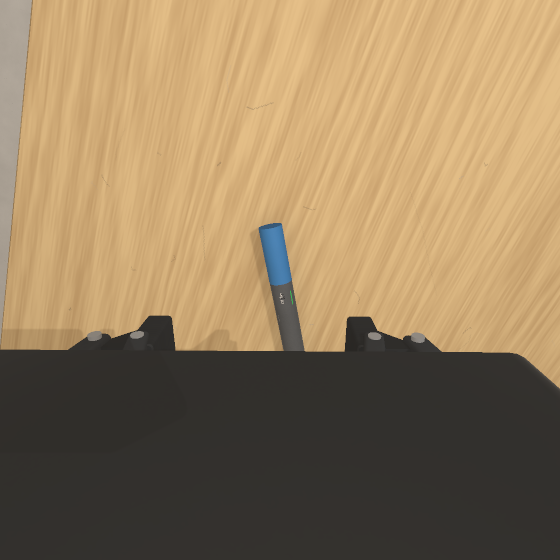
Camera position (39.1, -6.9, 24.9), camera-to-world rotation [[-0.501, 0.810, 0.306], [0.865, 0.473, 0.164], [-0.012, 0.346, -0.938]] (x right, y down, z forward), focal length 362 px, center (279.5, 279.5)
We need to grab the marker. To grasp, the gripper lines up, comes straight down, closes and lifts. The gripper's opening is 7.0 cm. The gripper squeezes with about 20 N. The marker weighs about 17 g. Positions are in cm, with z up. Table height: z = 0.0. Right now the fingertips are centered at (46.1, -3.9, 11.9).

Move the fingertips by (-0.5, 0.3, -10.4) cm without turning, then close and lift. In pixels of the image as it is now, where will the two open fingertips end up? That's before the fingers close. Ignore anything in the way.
(225, 260) and (328, 260)

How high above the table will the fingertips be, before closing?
1.5 cm

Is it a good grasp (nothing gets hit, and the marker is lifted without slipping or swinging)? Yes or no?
No

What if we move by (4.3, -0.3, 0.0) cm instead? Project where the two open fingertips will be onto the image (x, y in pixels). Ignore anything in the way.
(128, 411) and (284, 413)

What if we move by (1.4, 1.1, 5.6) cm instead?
(133, 494) and (380, 497)

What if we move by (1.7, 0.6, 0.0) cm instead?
(172, 377) and (335, 378)

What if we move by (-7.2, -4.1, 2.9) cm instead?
(113, 116) and (383, 116)

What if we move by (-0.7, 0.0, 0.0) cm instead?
(181, 329) and (354, 329)

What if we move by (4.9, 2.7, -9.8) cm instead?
(220, 341) and (317, 342)

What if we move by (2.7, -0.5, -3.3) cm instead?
(164, 343) and (299, 344)

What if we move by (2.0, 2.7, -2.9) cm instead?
(223, 365) and (359, 366)
